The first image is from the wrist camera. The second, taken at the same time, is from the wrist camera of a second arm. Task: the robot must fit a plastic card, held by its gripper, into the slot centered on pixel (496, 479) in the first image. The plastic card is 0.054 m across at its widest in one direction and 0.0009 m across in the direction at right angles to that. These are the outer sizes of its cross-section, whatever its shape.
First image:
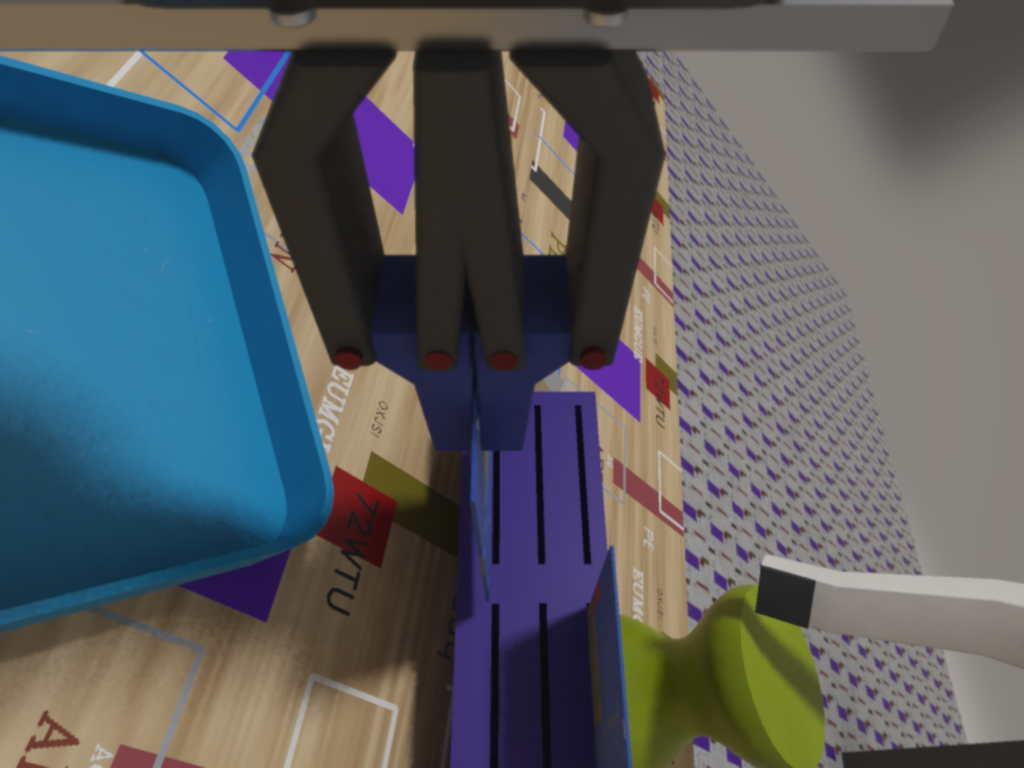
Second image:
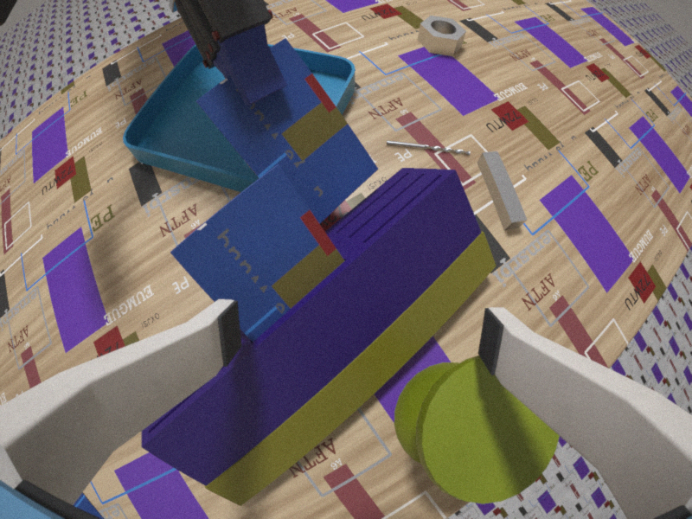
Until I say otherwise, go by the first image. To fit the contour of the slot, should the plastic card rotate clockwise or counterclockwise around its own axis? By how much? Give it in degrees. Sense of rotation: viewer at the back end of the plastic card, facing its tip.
0 degrees
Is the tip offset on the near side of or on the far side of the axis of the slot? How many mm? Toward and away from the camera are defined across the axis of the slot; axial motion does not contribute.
Near side, 14.0 mm
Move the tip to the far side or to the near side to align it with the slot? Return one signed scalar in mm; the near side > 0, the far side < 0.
-14.0
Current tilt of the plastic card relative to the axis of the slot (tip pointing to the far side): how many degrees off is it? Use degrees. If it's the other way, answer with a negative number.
4
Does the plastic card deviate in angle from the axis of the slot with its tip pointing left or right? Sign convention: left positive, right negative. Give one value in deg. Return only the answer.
-1
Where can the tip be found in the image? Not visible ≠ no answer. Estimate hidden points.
[489, 508]
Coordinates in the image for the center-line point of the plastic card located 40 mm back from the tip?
[484, 457]
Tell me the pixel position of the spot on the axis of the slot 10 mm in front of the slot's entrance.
[496, 466]
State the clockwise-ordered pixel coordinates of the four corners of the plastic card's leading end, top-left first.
[489, 429], [491, 429], [489, 596], [486, 596]
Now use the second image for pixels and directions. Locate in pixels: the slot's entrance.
[374, 201]
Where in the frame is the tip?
[344, 200]
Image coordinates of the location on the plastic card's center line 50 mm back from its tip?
[286, 124]
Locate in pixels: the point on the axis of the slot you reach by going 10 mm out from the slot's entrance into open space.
[365, 186]
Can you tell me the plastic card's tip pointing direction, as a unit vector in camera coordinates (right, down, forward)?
[0.55, 0.68, 0.48]
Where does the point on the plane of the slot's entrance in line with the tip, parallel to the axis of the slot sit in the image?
[353, 216]
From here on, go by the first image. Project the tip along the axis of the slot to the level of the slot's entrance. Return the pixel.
[489, 521]
